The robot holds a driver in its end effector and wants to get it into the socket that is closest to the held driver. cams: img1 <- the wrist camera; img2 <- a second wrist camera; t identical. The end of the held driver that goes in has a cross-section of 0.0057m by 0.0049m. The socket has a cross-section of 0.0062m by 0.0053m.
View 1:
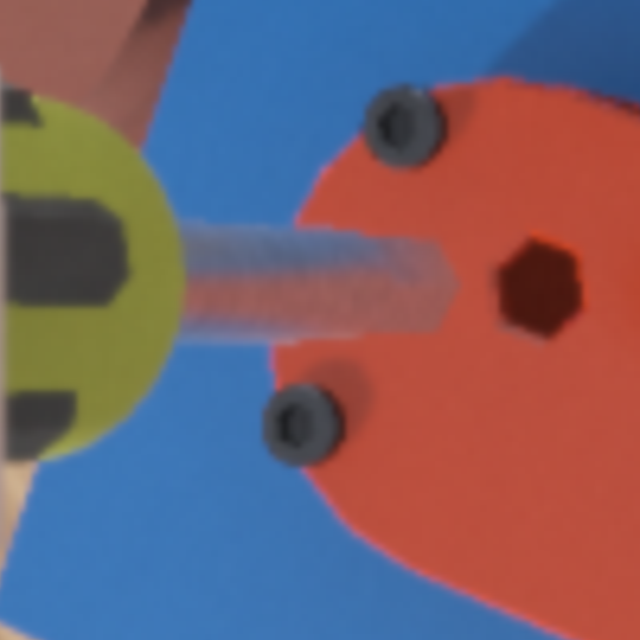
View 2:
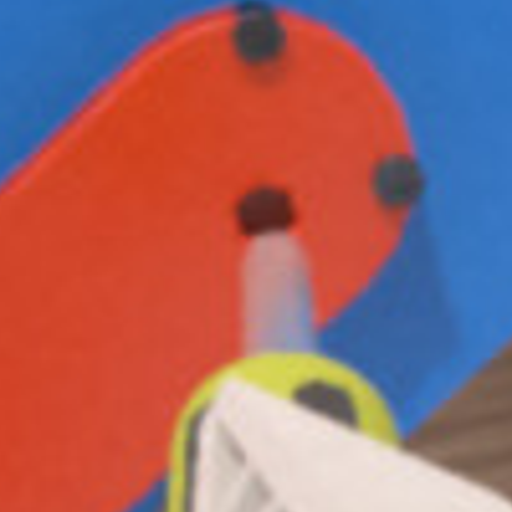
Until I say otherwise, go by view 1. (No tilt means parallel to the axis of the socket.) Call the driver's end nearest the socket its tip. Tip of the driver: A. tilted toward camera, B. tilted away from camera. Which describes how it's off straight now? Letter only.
B
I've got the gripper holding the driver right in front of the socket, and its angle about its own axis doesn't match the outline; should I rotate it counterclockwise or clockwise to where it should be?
Rotate it 21° clockwise.
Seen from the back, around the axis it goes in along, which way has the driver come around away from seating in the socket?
Counterclockwise
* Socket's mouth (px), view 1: [536, 287]
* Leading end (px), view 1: [413, 285]
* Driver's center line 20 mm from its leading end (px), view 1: [261, 283]
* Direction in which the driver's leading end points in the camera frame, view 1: [0.24, 0.00, 0.97]
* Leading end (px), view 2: [275, 259]
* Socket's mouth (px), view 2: [266, 216]
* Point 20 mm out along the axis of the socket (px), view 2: [283, 264]
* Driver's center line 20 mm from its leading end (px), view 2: [279, 336]
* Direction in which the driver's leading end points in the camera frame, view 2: [0.00, -0.34, 0.94]
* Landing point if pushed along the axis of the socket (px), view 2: [262, 221]
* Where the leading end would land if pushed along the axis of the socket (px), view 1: [544, 291]
